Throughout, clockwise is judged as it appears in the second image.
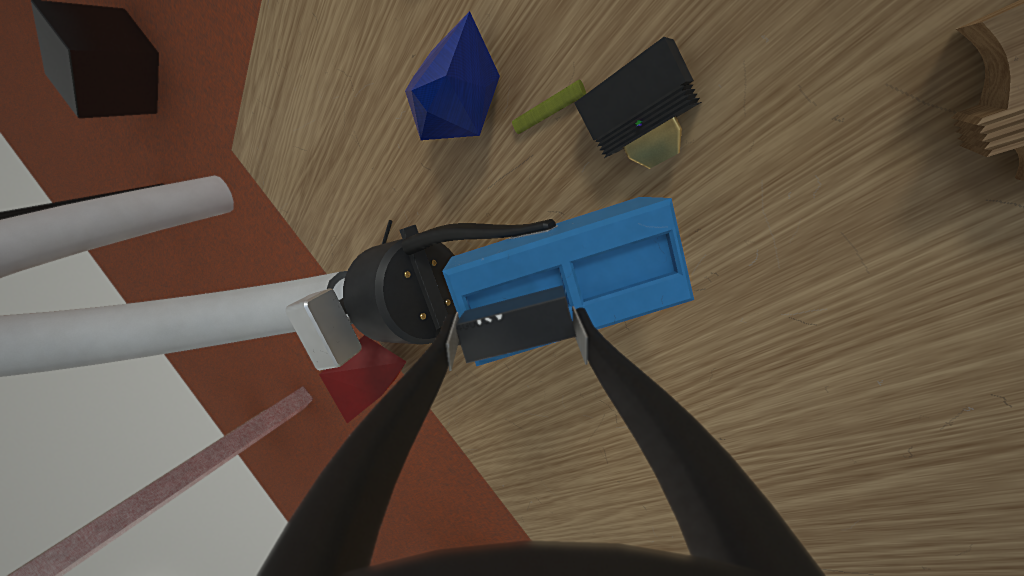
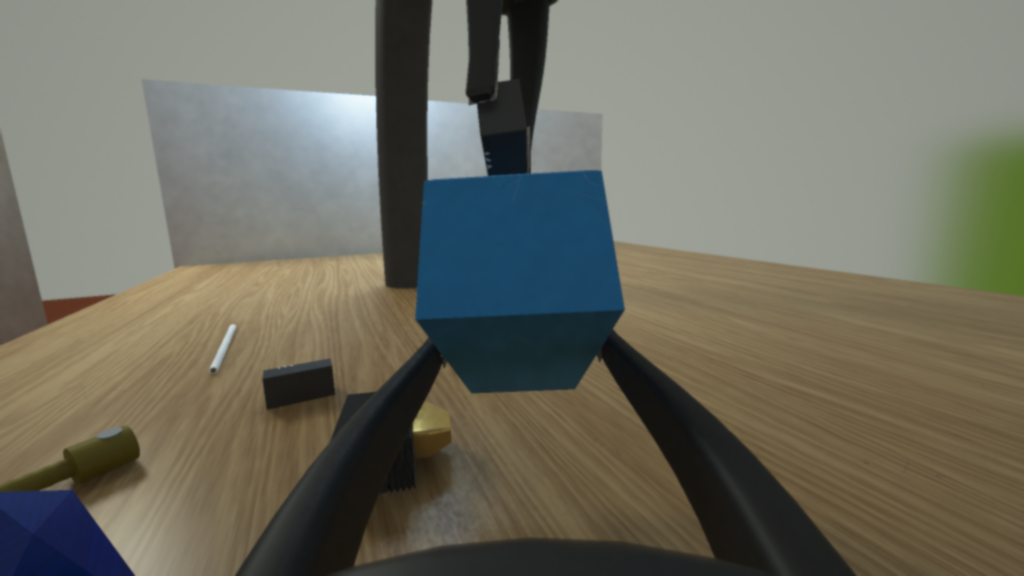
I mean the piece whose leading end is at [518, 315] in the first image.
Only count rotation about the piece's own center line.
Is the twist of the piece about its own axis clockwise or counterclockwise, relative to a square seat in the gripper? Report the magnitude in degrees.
12.8 deg clockwise

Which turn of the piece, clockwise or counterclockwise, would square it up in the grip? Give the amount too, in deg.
12.8 deg counterclockwise
